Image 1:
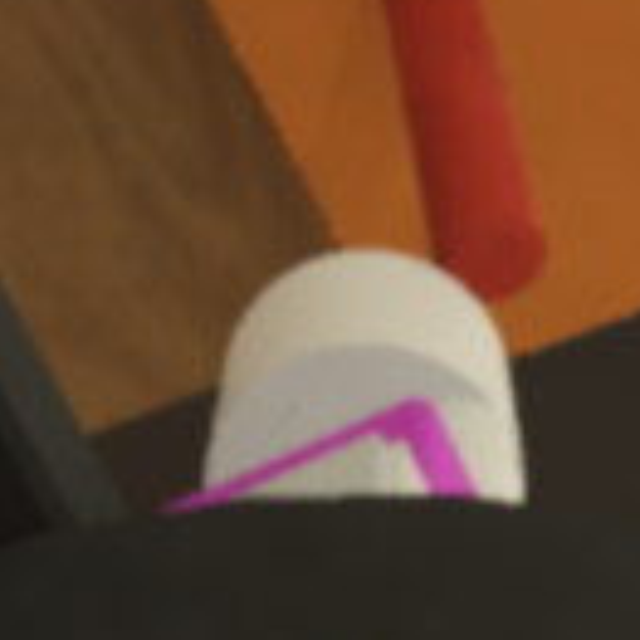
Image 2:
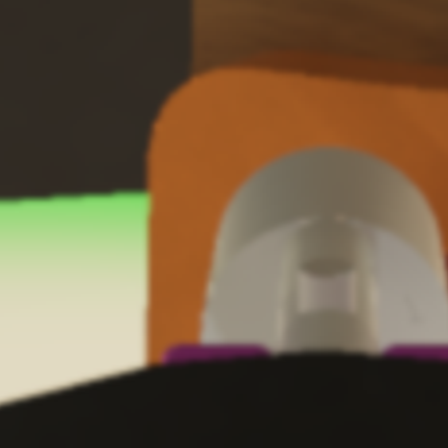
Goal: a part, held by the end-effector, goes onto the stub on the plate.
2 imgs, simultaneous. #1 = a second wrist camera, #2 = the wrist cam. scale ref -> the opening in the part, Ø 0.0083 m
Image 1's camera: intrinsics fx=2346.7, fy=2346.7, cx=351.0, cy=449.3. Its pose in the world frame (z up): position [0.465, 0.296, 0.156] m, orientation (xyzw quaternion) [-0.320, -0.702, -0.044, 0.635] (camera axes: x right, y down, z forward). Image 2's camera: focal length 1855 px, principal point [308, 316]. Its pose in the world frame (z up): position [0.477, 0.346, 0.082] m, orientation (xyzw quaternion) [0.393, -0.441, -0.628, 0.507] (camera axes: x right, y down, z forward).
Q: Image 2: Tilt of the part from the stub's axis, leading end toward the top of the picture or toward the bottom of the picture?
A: Up
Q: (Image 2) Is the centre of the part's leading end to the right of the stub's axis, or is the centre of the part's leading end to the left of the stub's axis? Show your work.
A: Leading end at [328, 254], stub at [368, 367]
Gap along the axis ≈ 3.7 mm
Pushed straight on, it lands at [343, 244]
Its miss has a component of 25.7 px left
Scale that way ≈ 10.29 px/mm
Offset = 25.7 / 10.29 = 2.5 mm
=> Left
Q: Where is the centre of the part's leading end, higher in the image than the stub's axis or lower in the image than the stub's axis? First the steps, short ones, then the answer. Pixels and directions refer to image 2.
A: Leading end at [328, 254], stub at [368, 367]
Gap along the axis ≈ 3.7 mm
Pushed straight on, it lands at [343, 244]
Its miss has a component of 119.8 px toward the top of the picture
Scale that way ≈ 10.49 px/mm
Offset = 119.8 / 10.49 = 11.4 mm
=> Higher
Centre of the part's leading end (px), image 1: [366, 385]
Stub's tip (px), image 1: [492, 265]
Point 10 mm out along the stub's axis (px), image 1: [512, 355]
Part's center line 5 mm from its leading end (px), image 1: [365, 409]
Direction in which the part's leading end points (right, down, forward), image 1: [0.01, -0.35, 0.94]
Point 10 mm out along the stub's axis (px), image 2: [328, 400]
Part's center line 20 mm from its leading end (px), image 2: [328, 334]
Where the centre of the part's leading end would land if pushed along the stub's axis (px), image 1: [361, 352]
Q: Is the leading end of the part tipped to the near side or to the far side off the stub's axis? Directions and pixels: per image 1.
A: Far side
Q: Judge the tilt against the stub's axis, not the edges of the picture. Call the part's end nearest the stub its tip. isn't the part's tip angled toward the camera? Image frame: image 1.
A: no
